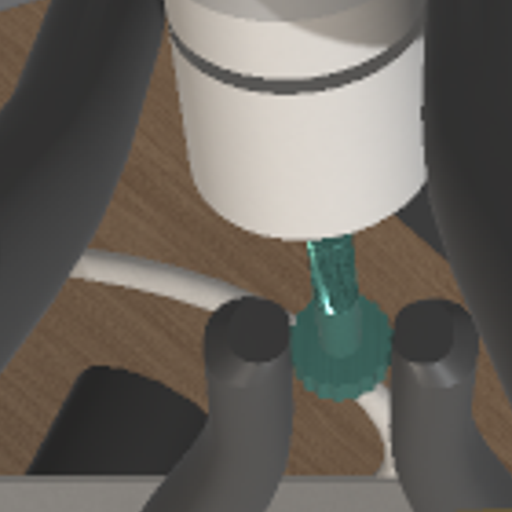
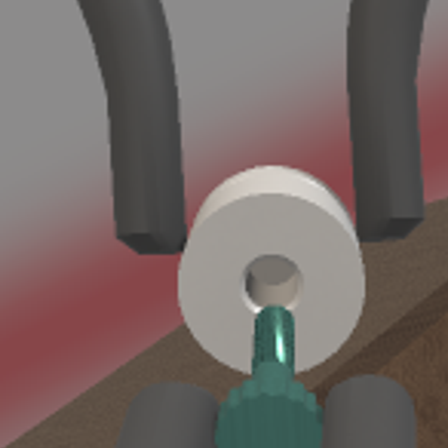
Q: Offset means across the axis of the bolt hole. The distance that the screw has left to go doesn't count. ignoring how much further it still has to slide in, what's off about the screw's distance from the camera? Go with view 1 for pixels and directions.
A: it's too far
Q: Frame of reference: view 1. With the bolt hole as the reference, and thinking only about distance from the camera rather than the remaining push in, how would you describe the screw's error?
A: Further from the camera than the target
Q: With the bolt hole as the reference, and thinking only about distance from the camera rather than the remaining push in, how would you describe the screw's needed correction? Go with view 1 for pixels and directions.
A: Closer to the camera
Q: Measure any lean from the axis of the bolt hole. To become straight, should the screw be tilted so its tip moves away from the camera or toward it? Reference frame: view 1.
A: It should be tilted so its tip moves away from the camera.
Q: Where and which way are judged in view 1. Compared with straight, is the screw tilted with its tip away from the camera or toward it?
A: It's tilted with its tip toward the camera.
